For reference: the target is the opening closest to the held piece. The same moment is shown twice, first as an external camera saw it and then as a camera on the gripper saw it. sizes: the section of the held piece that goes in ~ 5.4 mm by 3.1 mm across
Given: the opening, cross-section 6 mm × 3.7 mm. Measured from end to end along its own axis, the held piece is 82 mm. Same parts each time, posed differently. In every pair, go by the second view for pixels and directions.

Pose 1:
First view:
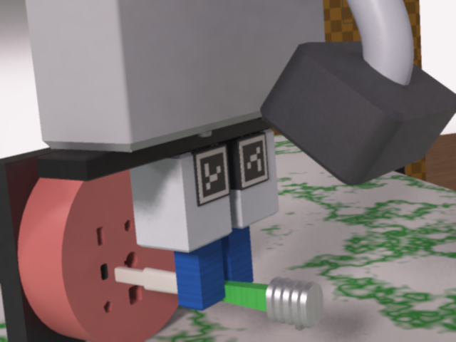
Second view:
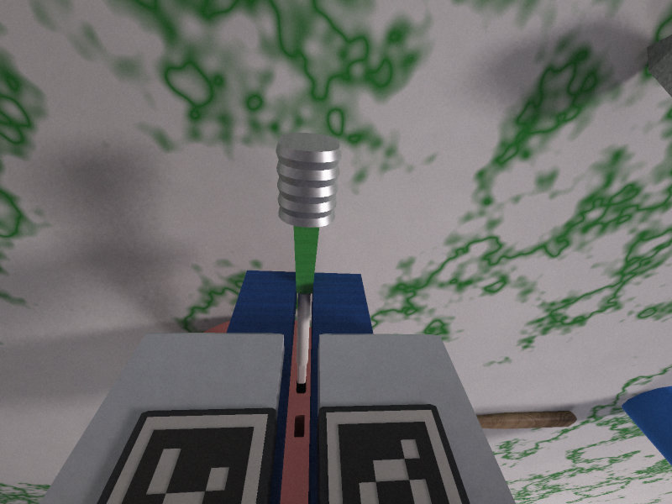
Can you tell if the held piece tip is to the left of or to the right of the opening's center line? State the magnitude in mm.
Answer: 0.0 mm

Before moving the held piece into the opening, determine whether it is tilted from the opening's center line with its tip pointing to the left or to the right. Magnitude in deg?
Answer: 0°

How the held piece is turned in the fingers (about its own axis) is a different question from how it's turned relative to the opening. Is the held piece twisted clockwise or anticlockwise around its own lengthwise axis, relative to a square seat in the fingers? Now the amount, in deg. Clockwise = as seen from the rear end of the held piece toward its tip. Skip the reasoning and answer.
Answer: 0°

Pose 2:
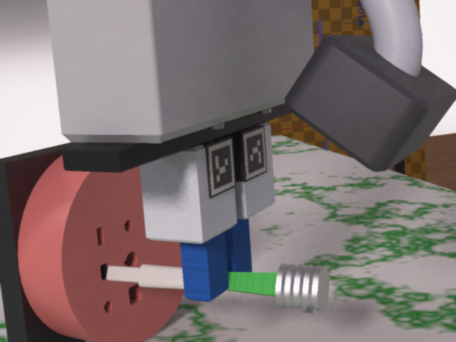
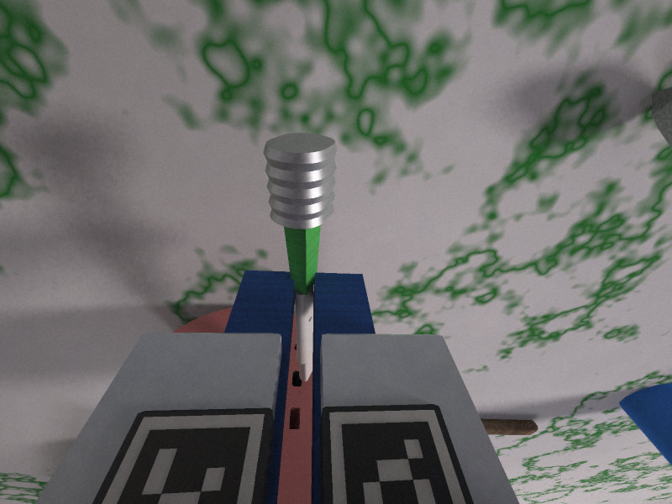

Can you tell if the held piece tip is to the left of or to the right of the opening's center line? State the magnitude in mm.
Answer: 2.8 mm right

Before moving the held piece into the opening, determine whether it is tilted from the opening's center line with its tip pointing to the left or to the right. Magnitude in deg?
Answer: 9° right

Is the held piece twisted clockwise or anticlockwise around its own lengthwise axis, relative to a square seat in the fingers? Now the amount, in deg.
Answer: 27° clockwise

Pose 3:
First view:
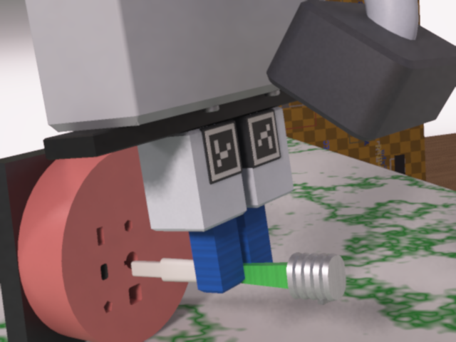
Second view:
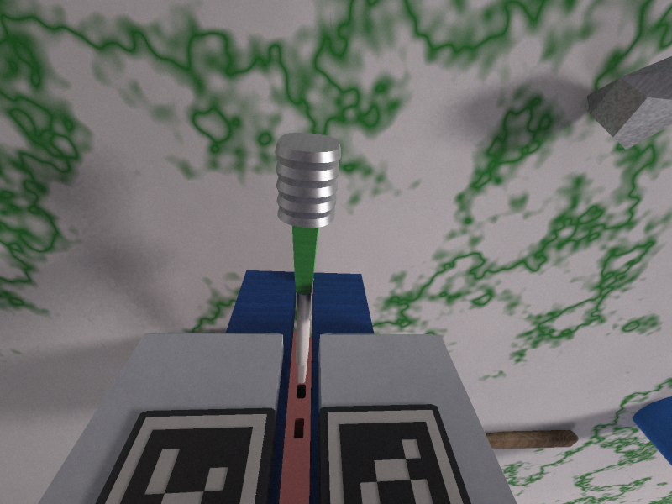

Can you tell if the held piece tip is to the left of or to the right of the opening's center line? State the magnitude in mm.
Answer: 0.1 mm left

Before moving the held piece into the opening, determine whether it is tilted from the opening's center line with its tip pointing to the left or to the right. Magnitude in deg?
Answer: 0°

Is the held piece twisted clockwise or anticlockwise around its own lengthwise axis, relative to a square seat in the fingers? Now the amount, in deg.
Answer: 5° clockwise

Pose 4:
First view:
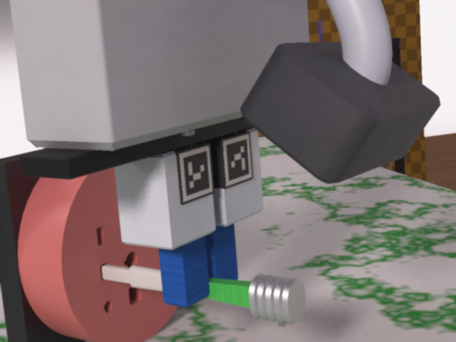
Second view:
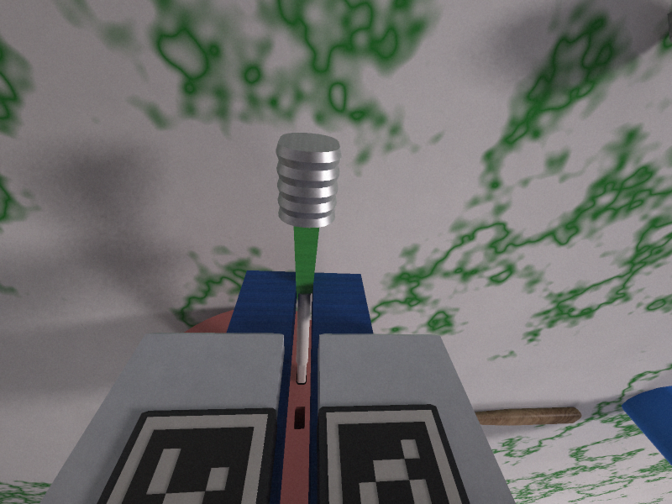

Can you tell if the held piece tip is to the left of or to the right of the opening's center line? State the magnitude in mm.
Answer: 0.0 mm

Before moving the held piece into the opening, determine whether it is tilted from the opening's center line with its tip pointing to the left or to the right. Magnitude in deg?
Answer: 0°

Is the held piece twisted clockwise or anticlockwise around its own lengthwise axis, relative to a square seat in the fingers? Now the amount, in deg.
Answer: 0°
